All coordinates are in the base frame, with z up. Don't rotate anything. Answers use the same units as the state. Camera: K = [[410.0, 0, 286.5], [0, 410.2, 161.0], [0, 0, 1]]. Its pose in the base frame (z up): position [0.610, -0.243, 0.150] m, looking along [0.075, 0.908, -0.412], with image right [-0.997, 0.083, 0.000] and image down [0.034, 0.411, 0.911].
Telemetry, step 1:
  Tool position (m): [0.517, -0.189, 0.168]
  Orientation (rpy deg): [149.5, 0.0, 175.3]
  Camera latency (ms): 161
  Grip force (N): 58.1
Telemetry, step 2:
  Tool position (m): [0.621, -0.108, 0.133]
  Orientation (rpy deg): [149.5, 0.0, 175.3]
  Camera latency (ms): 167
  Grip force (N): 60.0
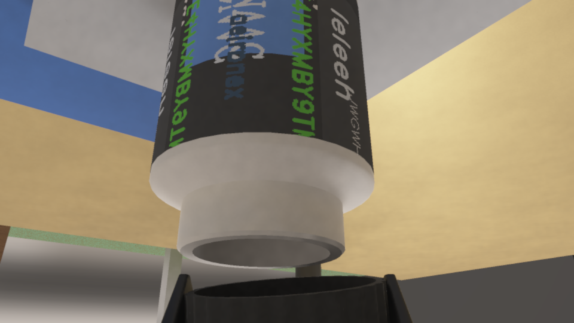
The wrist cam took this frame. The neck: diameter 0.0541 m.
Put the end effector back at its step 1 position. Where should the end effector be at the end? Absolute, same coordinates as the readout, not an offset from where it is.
[0.517, -0.189, 0.168]
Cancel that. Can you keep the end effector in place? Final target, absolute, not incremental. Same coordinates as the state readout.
[0.621, -0.108, 0.133]
